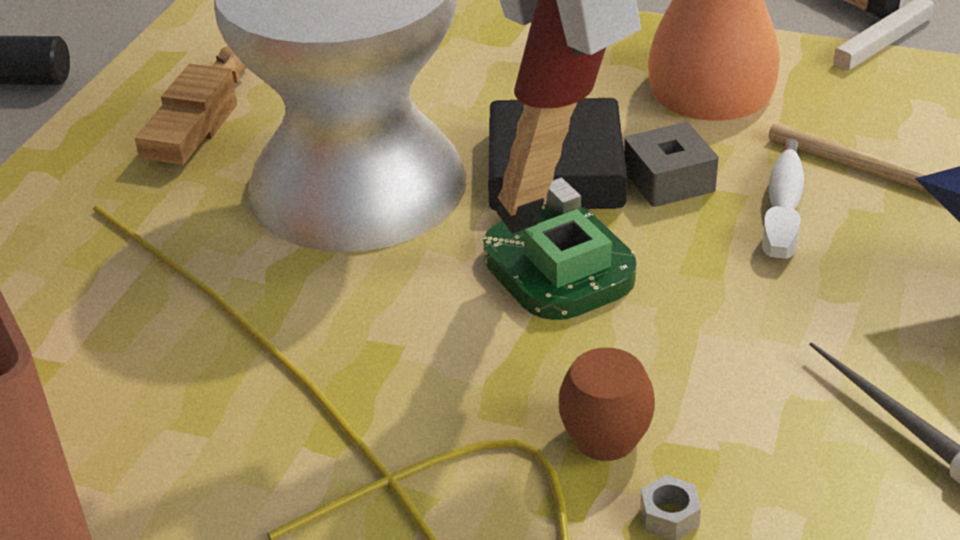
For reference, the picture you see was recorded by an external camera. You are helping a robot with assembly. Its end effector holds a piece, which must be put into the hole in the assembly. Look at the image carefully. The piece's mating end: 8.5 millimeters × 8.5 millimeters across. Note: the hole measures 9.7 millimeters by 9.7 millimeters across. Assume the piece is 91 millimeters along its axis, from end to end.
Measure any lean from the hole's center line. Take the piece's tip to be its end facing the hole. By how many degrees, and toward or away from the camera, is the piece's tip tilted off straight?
10 degrees, away from the camera.
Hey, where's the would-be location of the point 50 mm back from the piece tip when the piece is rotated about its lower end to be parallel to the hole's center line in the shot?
(512, 66)
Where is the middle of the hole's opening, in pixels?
(567, 235)
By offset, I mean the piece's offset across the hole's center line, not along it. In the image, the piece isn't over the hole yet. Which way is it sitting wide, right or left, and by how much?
Left, 14 mm
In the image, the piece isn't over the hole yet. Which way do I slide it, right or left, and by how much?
Right, 14 mm
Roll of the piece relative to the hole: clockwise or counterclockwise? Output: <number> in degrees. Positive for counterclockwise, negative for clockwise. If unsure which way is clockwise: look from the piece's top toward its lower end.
2
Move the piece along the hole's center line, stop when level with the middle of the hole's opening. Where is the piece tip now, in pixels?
(516, 228)
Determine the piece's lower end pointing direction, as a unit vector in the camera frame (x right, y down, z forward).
[-0.17, 0.64, 0.75]
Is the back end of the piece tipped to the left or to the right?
right
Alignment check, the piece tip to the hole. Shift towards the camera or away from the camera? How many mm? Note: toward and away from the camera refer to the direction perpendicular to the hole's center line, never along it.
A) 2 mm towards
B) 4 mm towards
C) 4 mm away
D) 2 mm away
B
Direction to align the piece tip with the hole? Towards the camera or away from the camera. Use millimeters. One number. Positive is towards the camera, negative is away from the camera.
4
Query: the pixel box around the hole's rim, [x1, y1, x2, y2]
[543, 221, 591, 250]
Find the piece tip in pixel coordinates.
(516, 219)
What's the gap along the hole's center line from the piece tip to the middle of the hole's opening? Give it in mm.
3 mm
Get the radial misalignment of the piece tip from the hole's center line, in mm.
15 mm
